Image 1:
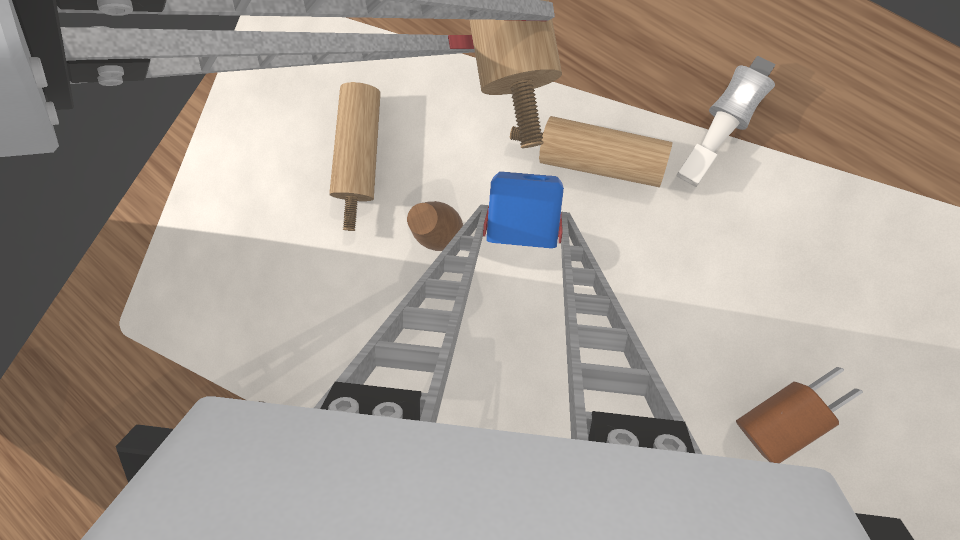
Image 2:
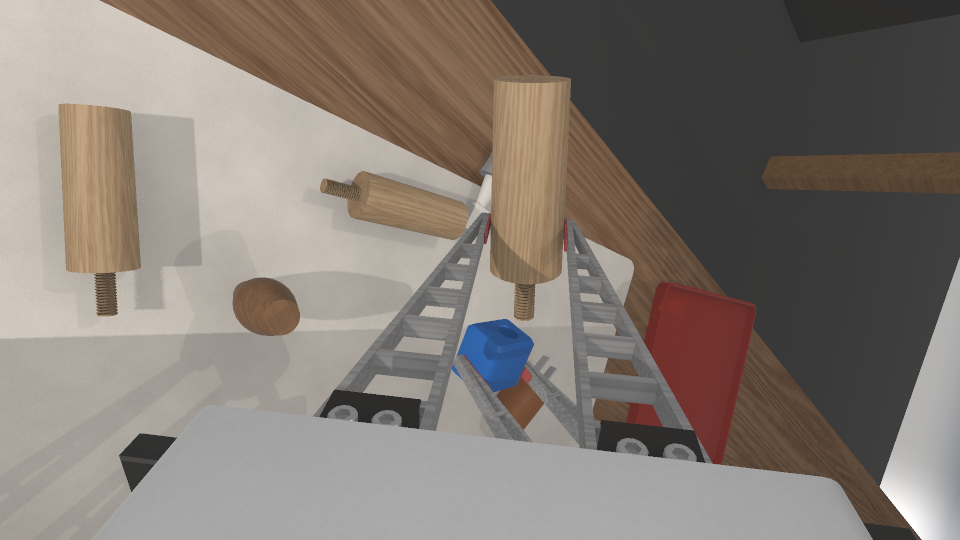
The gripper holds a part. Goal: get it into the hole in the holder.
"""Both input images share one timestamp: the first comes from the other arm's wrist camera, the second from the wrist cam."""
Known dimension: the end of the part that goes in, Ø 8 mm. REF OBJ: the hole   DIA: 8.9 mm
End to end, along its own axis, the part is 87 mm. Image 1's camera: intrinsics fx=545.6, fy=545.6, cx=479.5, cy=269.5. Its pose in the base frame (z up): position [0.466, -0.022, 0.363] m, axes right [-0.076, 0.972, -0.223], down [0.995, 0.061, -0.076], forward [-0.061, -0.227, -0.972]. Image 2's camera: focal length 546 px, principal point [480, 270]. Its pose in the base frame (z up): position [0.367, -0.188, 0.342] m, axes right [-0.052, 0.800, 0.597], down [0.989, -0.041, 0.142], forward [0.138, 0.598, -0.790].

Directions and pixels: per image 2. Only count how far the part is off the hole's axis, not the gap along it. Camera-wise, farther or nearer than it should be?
Nearer

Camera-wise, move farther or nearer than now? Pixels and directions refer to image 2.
Farther

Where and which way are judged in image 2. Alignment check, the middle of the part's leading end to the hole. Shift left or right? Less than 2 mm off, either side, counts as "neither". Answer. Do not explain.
Left

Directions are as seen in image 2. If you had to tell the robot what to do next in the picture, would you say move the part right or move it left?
I'd say move it left.

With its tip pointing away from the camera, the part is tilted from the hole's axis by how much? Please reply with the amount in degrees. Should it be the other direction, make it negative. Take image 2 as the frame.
7

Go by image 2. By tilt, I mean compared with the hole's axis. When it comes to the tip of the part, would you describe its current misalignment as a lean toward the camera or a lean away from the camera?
Away

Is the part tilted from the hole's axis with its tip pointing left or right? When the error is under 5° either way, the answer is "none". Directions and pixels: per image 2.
Right

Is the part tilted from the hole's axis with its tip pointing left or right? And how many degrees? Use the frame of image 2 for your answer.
Right, 18°
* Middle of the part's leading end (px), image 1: [532, 145]
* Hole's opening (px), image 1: [536, 177]
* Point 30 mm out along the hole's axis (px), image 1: [545, 86]
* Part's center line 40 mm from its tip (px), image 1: [510, 21]
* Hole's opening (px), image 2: [508, 331]
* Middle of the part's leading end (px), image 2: [523, 316]
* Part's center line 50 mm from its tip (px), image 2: [528, 191]
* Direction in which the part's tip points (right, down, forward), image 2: [0.00, 0.91, 0.42]
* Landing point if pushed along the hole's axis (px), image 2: [513, 340]
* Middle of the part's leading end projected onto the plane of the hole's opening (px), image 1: [528, 179]

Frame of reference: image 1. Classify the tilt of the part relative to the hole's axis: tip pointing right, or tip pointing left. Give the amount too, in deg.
Right, 16°
